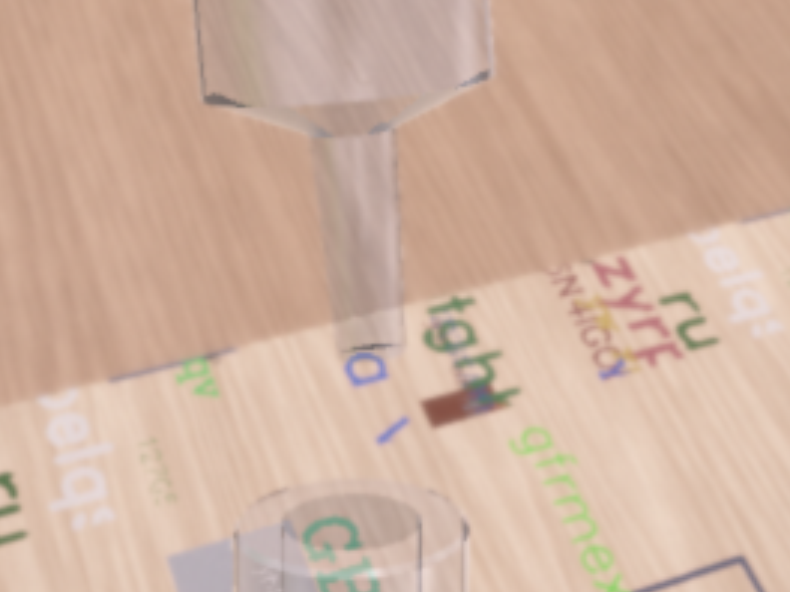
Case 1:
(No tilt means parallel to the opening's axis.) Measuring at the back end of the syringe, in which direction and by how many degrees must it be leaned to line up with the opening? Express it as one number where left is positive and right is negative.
-5°
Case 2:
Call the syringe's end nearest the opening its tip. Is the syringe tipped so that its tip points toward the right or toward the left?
Its tip points toward the right.
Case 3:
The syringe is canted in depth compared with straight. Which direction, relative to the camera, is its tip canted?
Toward the camera
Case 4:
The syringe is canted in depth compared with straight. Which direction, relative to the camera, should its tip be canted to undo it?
Away from the camera
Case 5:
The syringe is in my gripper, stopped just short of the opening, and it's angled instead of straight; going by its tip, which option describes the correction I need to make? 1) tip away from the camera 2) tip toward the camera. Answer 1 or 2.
1
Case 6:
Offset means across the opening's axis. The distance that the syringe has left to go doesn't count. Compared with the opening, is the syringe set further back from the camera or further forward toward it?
Further back
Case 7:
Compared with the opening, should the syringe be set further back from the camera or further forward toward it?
Further forward
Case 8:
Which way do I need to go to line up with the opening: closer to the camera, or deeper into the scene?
Closer to the camera.
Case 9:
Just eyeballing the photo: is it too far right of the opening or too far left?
It's too far right.
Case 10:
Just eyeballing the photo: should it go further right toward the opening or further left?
It should go further left.
